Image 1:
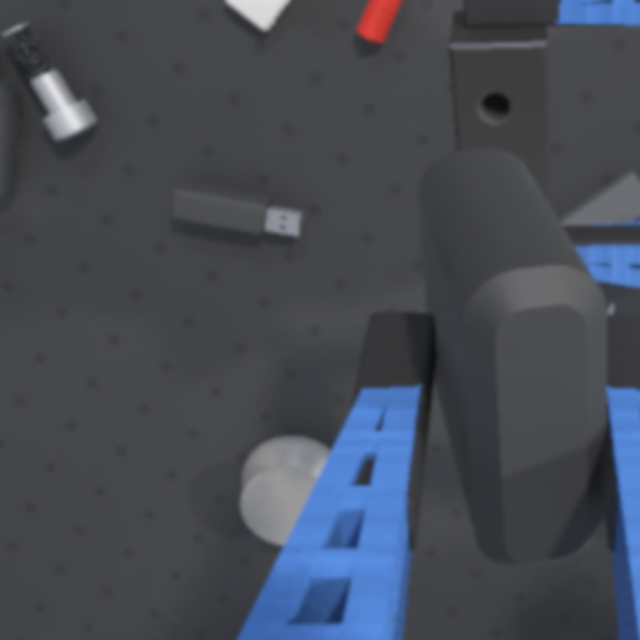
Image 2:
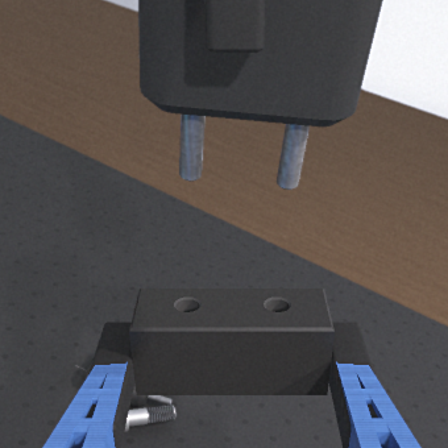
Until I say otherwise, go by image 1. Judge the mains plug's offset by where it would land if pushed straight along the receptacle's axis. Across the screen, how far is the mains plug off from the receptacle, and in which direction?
5.3 mm to the left
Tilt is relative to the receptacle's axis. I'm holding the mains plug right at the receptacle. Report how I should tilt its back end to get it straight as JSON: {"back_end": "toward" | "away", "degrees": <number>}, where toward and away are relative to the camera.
{"back_end": "away", "degrees": 7}
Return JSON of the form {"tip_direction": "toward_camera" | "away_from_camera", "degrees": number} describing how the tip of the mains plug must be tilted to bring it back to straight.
{"tip_direction": "toward_camera", "degrees": 7}
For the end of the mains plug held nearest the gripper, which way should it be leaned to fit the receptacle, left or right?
left
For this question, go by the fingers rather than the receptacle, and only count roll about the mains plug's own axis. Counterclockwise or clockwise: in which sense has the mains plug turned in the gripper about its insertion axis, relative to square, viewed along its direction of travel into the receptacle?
Counterclockwise
